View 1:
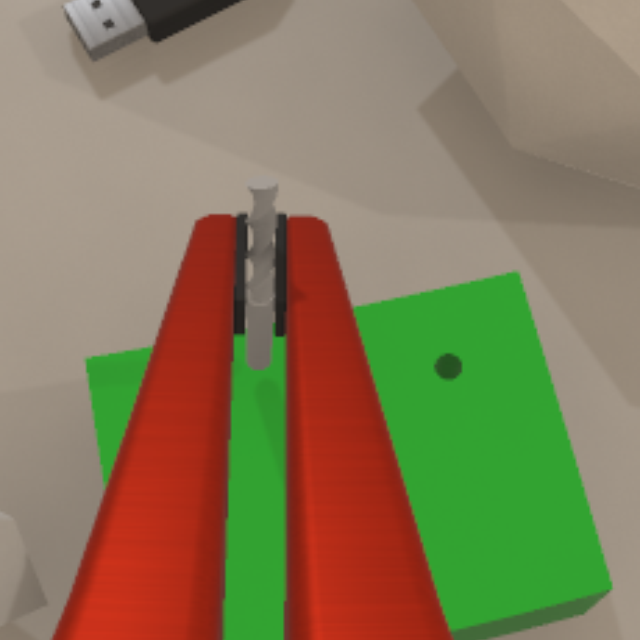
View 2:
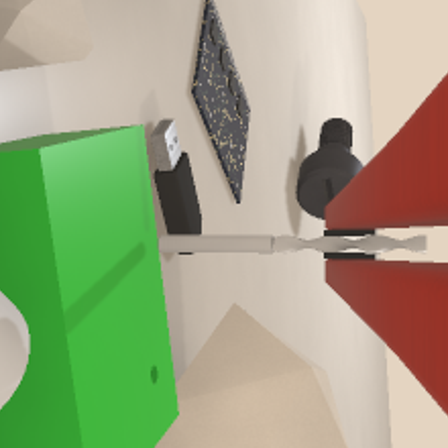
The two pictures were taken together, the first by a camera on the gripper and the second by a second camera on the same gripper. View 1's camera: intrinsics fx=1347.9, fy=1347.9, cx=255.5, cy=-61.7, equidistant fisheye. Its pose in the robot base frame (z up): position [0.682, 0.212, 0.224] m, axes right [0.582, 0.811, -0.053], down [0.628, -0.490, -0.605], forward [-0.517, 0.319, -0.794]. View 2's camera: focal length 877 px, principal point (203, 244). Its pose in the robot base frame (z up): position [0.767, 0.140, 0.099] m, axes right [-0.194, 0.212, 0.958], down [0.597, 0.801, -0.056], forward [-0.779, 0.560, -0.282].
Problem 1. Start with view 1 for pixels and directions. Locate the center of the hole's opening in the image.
(448, 366)
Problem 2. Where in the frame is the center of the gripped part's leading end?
(258, 359)
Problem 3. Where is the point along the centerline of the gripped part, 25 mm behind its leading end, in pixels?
(259, 292)
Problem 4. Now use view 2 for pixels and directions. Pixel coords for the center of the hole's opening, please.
(154, 374)
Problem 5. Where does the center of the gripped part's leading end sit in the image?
(159, 244)
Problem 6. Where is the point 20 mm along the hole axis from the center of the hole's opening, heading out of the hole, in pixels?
(245, 373)
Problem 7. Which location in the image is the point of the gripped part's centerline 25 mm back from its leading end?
(274, 244)
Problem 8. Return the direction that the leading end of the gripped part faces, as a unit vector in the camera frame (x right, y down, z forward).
[-0.96, 0.00, 0.26]
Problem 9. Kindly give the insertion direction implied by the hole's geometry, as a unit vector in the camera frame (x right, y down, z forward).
[-0.96, 0.06, 0.28]
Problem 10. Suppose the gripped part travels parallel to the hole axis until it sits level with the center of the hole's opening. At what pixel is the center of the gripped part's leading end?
(148, 244)
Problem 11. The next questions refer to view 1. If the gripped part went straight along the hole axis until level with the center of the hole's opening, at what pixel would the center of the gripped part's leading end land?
(259, 365)
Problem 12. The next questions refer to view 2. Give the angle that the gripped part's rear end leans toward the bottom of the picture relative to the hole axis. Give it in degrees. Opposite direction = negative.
3.2
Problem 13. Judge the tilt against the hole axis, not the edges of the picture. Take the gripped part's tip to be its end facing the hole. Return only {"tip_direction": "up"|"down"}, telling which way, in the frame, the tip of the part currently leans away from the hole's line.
{"tip_direction": "up"}
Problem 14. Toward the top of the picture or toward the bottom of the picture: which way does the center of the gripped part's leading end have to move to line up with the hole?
down
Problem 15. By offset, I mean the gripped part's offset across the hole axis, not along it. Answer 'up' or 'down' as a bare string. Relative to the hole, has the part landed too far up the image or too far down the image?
up
